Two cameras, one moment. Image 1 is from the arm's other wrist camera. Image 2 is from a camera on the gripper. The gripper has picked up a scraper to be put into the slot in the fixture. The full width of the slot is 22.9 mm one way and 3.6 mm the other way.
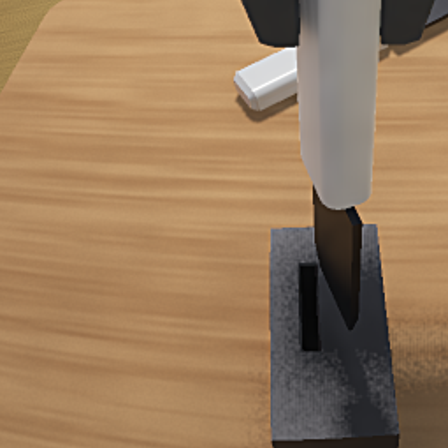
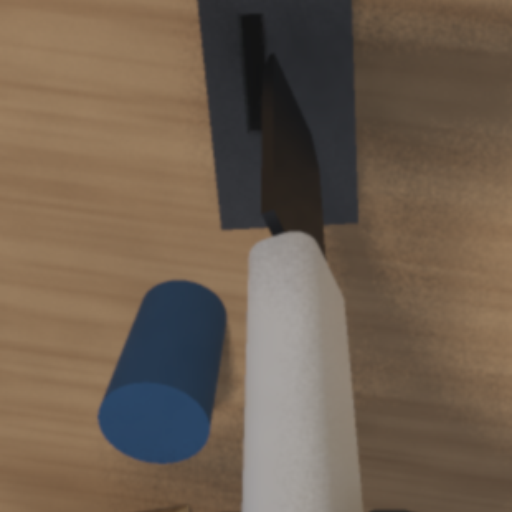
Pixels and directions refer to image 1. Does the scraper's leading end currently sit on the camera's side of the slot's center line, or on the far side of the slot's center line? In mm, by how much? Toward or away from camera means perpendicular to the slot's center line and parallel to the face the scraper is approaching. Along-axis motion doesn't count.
Camera's side, 1.4 mm
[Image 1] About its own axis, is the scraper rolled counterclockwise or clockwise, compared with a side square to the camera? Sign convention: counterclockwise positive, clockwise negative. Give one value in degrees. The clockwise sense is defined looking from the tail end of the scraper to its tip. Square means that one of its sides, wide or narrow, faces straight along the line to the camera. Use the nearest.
+21
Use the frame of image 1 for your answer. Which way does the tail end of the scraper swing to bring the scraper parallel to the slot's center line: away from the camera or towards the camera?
Away
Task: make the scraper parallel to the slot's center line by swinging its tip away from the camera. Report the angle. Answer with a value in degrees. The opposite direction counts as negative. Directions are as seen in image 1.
-2
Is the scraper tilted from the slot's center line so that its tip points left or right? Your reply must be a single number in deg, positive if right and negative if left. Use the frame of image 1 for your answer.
-1
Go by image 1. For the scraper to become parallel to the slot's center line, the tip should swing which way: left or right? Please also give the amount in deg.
Right, 1°
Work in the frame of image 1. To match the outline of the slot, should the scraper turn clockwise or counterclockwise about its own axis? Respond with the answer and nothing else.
Clockwise
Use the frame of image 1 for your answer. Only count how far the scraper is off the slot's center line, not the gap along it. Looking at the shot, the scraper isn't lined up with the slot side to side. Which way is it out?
Right
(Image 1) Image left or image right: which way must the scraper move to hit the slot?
Image left
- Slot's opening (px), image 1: (309, 305)
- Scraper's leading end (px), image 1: (335, 297)
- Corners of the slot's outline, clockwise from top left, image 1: (299, 264), (315, 263), (319, 349), (302, 350)
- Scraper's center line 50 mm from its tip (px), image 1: (335, 151)
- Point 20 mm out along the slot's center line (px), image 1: (304, 255)
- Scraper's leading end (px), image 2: (290, 95)
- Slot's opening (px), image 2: (255, 75)
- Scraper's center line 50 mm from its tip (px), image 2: (298, 311)
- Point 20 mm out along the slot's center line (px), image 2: (251, 139)
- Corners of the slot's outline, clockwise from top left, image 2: (240, 16), (261, 15), (270, 131), (250, 132)
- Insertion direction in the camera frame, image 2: [-0.03, -0.44, 0.90]
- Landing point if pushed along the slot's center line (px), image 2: (290, 80)
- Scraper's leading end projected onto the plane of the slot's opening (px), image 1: (336, 309)
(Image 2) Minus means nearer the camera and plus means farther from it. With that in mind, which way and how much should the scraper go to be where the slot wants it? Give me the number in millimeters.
-0.8 mm
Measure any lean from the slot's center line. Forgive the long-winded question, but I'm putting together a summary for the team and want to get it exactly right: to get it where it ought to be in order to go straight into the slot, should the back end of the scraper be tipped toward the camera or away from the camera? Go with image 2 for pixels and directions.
Toward
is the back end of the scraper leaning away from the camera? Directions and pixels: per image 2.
yes
